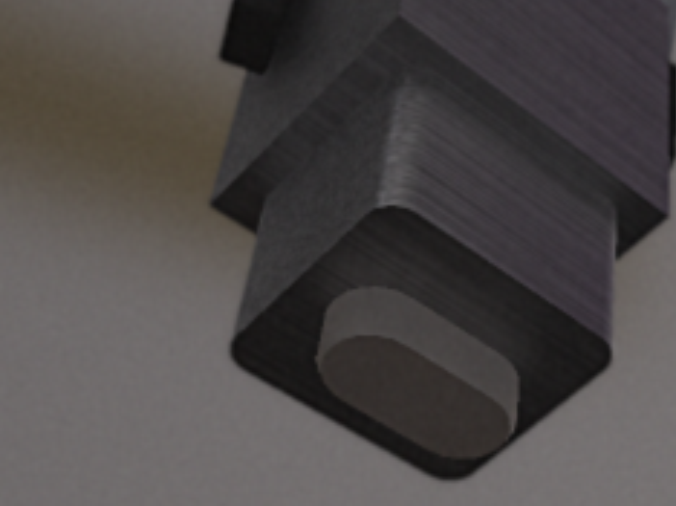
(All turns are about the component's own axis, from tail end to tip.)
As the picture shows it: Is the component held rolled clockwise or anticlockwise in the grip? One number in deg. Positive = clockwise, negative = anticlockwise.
22
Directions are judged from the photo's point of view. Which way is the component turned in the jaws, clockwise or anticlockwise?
Clockwise
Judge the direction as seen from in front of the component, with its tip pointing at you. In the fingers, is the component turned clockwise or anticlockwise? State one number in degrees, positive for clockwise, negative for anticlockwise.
22
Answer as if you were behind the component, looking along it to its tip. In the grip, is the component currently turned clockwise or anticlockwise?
Anticlockwise
